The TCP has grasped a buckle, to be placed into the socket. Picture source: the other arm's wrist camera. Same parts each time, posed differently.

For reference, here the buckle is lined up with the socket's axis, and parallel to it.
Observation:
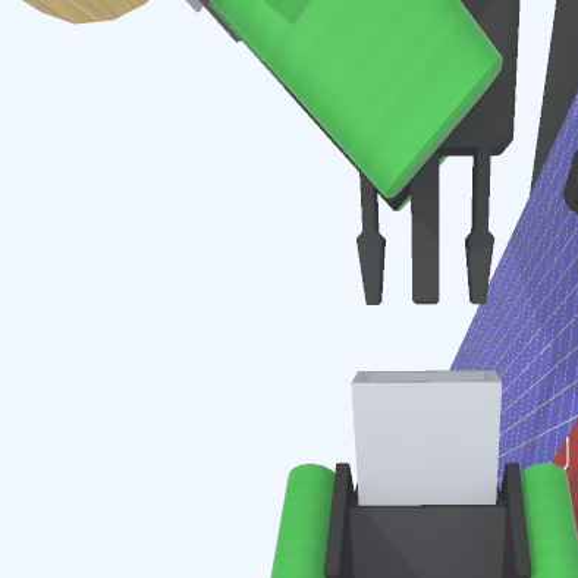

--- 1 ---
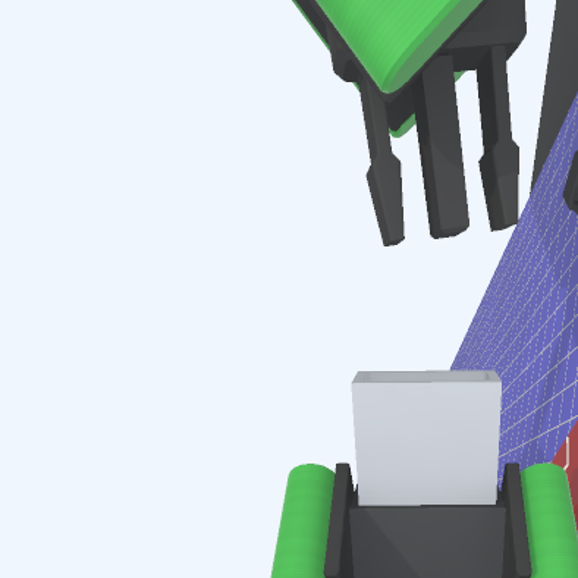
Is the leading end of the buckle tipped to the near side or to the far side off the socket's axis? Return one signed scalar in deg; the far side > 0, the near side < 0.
-3.6
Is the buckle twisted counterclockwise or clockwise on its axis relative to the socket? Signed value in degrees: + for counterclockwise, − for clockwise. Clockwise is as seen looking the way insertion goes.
11.9
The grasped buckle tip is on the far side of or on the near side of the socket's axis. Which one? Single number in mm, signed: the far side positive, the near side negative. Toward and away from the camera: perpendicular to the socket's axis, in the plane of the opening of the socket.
-5

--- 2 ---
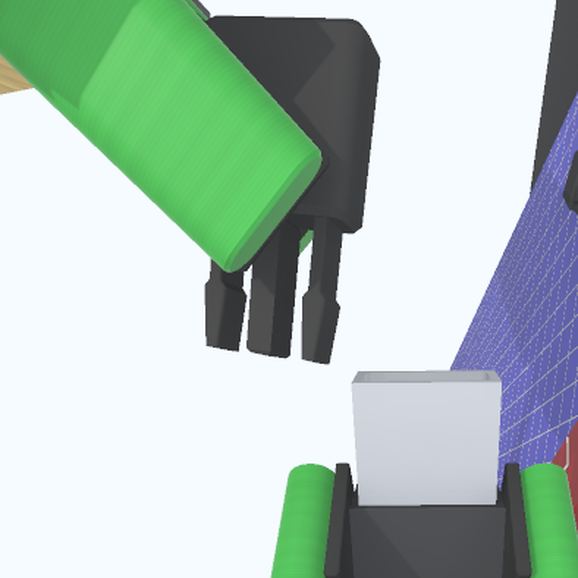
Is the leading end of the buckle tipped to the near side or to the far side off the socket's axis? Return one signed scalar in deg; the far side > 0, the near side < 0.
-11.4
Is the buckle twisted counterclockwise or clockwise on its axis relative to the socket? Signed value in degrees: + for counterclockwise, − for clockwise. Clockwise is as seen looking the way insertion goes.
-13.8

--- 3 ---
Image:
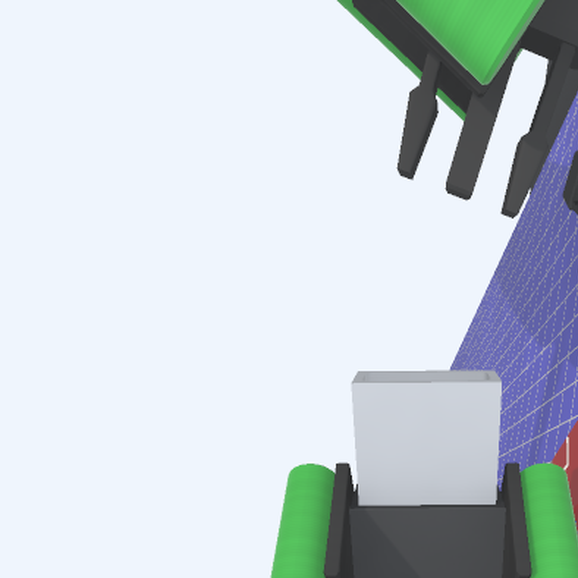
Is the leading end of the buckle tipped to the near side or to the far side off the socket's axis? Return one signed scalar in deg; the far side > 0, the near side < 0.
-1.4
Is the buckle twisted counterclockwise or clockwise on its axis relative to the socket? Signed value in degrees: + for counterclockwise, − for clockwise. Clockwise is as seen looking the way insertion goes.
-1.9
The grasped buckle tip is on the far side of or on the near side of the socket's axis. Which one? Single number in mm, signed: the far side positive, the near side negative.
1

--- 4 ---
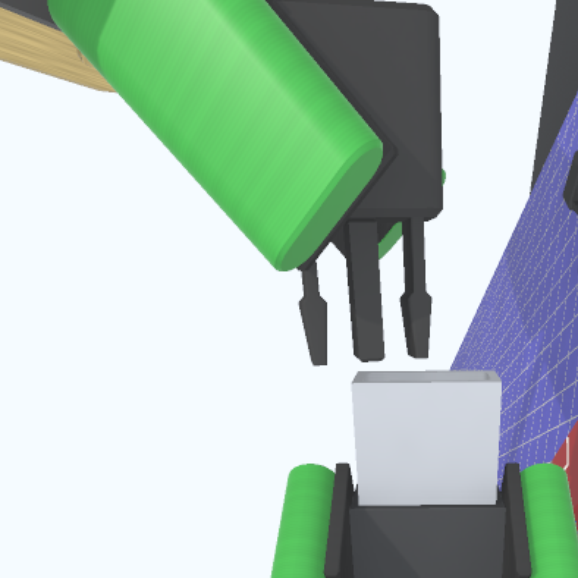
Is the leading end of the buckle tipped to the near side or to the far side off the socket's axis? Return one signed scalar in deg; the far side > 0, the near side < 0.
-2.1
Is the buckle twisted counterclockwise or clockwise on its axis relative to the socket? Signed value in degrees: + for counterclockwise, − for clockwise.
13.8
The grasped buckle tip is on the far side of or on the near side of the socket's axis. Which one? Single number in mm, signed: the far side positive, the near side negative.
0

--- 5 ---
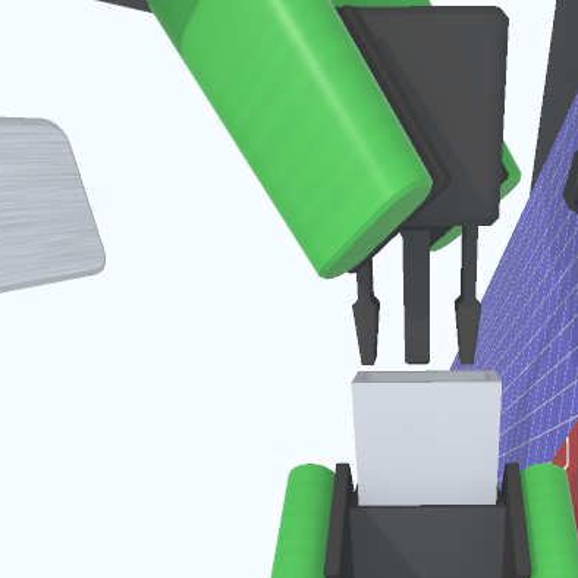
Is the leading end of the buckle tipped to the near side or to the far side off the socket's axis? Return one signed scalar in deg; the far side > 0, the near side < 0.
2.8
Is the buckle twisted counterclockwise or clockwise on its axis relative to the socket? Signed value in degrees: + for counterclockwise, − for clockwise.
0.0
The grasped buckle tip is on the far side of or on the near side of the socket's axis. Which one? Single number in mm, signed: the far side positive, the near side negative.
2

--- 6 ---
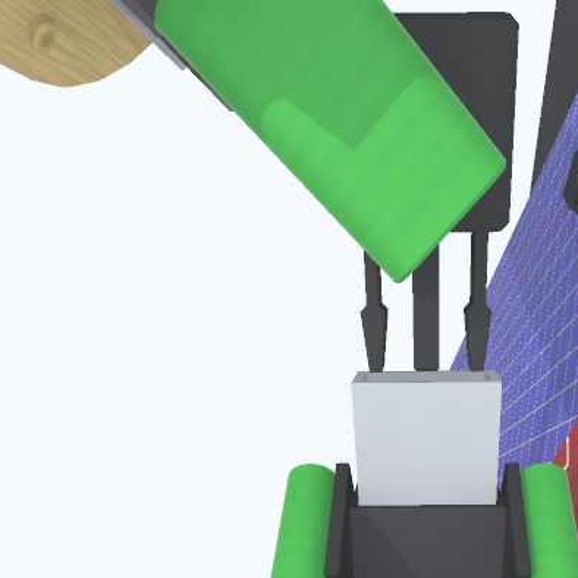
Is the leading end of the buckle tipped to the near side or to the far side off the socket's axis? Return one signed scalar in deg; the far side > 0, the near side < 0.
0.0
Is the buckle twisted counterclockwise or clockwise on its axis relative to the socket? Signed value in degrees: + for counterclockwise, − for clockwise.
0.0
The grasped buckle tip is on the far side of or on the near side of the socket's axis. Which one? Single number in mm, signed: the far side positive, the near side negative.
0

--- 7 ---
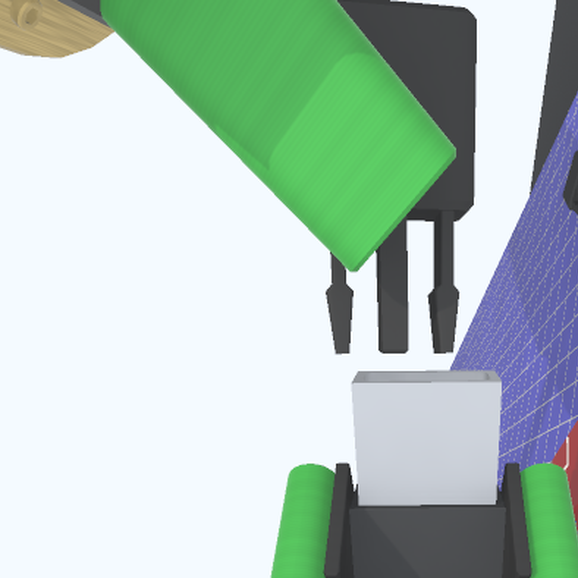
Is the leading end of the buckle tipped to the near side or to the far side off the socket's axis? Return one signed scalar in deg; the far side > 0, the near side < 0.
-8.4
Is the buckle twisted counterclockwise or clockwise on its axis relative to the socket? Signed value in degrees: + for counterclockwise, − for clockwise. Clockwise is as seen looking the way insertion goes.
9.4
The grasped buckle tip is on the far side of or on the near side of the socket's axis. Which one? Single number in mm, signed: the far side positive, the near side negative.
-2
